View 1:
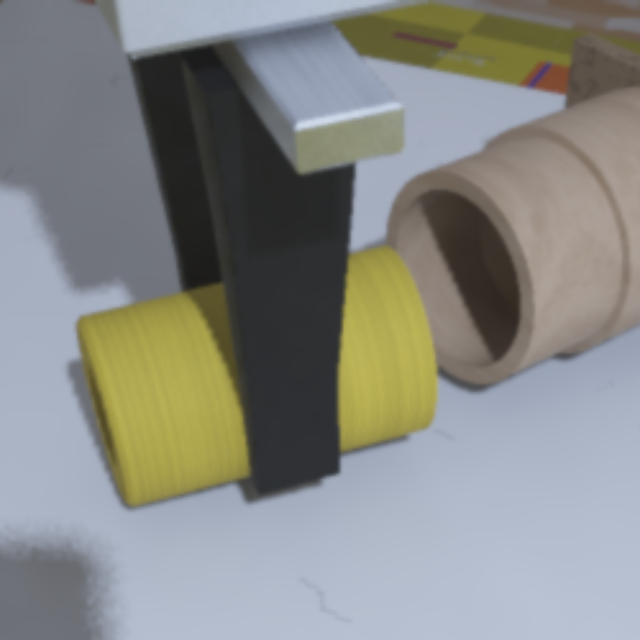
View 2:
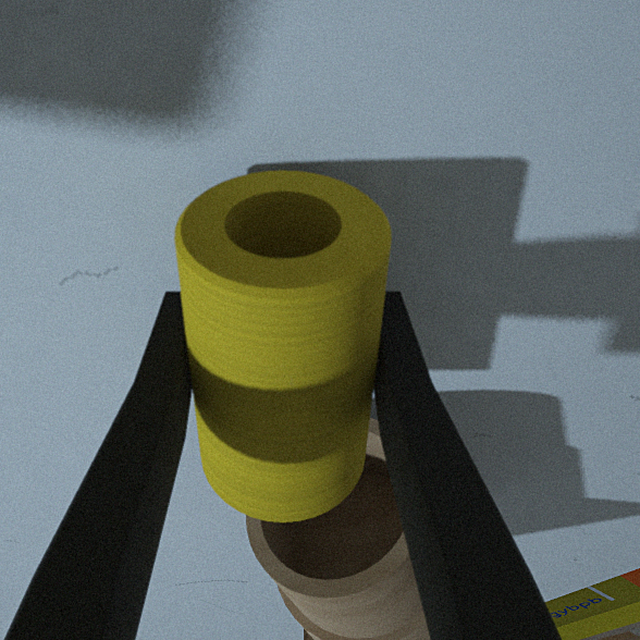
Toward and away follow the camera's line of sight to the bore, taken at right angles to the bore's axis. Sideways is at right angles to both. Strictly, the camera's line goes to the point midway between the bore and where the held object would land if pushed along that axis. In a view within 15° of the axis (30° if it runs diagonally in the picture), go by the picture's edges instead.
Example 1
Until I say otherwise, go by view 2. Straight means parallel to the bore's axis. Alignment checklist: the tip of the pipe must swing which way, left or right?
right
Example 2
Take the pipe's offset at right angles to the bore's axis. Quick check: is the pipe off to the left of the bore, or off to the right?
It's off to the left.
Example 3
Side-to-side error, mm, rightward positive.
-3.2 mm
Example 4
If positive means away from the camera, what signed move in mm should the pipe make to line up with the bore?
-5.2 mm
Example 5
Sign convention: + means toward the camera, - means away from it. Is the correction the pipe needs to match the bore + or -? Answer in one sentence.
The correction is +.
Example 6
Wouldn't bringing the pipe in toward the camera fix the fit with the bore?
Yes
